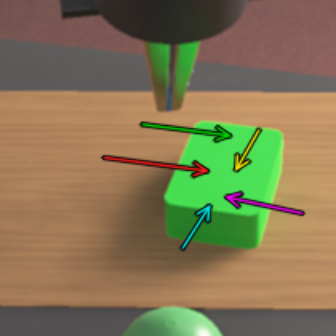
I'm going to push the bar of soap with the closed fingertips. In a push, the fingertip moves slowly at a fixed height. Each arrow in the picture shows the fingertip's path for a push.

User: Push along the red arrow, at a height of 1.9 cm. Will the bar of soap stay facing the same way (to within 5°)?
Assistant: Yes.
